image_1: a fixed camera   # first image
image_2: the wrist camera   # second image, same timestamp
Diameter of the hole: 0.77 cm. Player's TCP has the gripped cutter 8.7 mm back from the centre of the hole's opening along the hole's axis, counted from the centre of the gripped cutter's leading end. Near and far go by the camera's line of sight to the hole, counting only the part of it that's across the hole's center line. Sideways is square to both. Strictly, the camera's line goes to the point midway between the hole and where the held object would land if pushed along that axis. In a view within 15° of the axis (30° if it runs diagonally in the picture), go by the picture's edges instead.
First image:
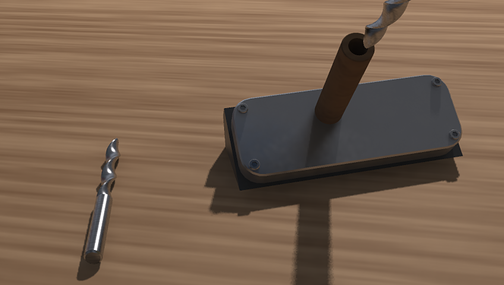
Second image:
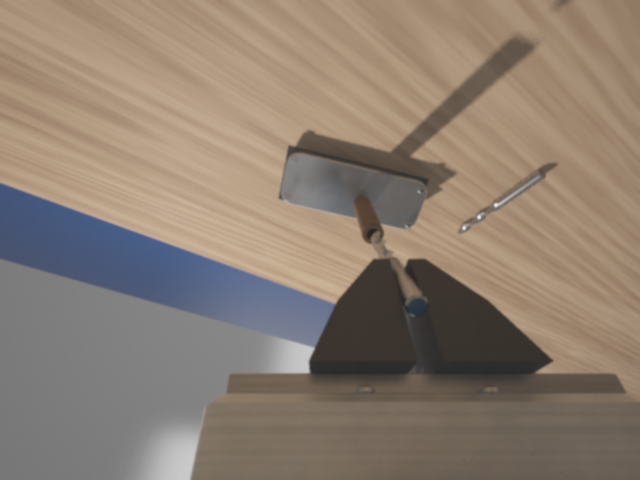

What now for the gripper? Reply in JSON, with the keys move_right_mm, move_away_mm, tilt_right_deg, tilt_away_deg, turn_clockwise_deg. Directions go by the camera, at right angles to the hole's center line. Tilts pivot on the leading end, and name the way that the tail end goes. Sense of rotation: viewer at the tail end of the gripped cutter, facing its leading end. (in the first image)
{"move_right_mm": -2.1, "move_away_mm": 1.4, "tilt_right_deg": -7, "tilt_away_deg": 6, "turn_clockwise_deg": 0}
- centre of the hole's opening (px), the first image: (358, 46)
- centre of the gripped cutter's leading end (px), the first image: (367, 39)
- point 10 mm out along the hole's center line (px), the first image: (364, 32)
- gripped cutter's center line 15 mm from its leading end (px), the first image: (382, 21)
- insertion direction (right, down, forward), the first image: [-0.09, 0.38, 0.92]
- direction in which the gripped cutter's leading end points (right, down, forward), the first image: [-0.16, 0.25, 0.96]
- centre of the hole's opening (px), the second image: (373, 234)
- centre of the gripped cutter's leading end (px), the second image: (375, 236)
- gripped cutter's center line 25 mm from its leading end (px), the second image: (383, 249)
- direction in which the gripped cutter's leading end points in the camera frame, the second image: [0.02, -0.26, 0.97]
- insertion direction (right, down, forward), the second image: [0.01, -0.41, 0.91]
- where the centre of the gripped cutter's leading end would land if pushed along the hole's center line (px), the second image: (372, 230)
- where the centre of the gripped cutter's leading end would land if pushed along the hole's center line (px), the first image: (361, 51)
